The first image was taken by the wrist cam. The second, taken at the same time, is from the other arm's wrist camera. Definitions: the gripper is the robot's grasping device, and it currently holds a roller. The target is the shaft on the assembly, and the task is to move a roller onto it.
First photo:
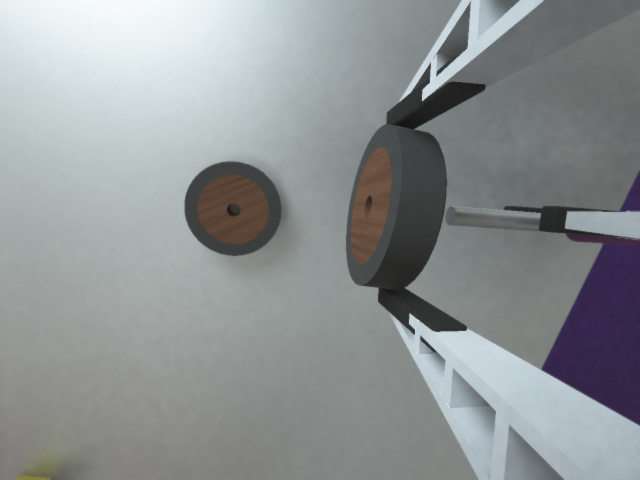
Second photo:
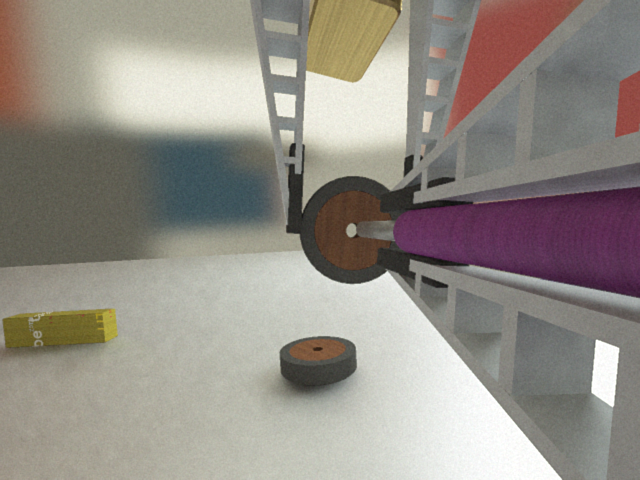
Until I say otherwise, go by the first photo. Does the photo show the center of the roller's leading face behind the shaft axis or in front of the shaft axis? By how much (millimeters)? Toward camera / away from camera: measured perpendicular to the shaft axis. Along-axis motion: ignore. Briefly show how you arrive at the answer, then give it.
The first photo: leading end at (405, 212), shaft at (450, 215)
The second photo: leading end at (354, 230), shaft at (363, 229)
Let g be the gap along the axis, d the offset away from the first photo's camera, and s the offset downward in the first photo
s ≈ 0.0 mm
In the first photo it looks 12.8 mm out along the axis: 0.87 g + 0.5 d = 12.8
In the second photo it looks 0.7 mm across the axis (down is positive): 1.0 d + 0.01 s = 0.7
Solving: g = 14.3 mm, d = 0.7 mm
Answer: behind, 0.7 mm
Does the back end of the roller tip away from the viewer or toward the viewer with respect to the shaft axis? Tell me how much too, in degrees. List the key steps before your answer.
If it were straight, the roller would be seen about 67° from end-on
It's seen about 67° from end-on
Its back end leans 67 - 67 = 0°
Answer: 0°
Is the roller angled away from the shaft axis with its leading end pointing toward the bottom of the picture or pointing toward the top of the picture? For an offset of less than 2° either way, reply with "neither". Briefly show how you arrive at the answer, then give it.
Leading end at (405, 212)
10 mm back along its center line: (373, 207)
If it were straight, that would be at (372, 210)
The difference has a component of 2.8 px toward the top of the picture
At about 3.42 px/mm, that's 2.8 / 3.42 = 0.8 mm
Its back end leans asin(0.8 / 10) = 5° that way, so its leading end points toward the bottom of the picture
Answer: down
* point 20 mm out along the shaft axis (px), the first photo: (387, 211)
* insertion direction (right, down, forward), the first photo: [0.99, 0.05, 0.15]
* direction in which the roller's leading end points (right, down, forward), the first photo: [0.98, 0.14, 0.17]
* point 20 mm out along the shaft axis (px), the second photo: (350, 228)
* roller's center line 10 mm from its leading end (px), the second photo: (350, 230)
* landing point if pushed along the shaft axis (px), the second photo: (363, 231)
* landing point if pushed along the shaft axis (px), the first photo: (449, 215)
